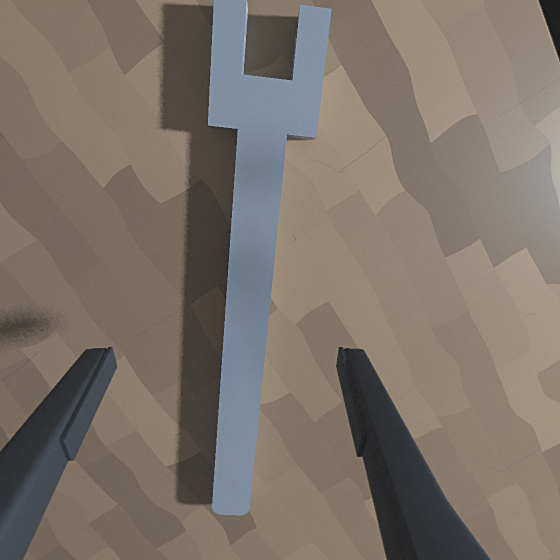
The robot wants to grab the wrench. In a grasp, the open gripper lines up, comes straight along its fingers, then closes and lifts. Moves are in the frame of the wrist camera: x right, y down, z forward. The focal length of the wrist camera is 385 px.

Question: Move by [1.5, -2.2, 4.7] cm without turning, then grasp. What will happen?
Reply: The fingers miss it, and close on air.

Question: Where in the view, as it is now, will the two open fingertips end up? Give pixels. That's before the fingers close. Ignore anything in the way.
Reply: [197, 283] and [355, 284]

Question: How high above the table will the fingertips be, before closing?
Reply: 1.5 cm

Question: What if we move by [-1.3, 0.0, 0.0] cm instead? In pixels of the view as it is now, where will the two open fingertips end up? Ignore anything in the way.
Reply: [72, 356] and [295, 356]

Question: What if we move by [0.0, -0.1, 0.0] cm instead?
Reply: [115, 351] and [337, 351]

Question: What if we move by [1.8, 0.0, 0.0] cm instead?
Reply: [175, 356] and [395, 356]
